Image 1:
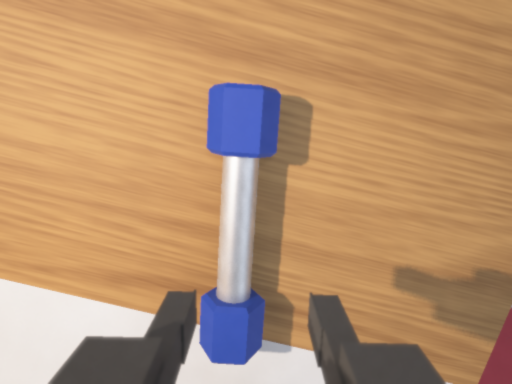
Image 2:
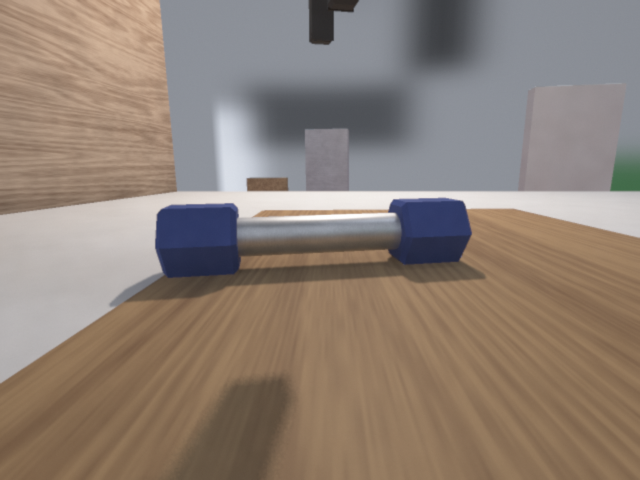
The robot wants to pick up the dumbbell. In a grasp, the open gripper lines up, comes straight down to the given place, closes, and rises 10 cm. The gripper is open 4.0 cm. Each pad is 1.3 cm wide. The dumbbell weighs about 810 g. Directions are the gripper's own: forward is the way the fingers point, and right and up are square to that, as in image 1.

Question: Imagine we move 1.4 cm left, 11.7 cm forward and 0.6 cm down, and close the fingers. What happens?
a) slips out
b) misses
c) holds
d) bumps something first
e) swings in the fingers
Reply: c

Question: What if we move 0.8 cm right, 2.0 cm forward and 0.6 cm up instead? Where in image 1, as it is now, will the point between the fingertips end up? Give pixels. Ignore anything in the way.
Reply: [273, 270]

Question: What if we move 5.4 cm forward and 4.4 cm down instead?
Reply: [251, 332]

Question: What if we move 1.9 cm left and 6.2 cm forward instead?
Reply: [218, 246]

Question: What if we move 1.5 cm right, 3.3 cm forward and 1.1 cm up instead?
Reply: [287, 247]
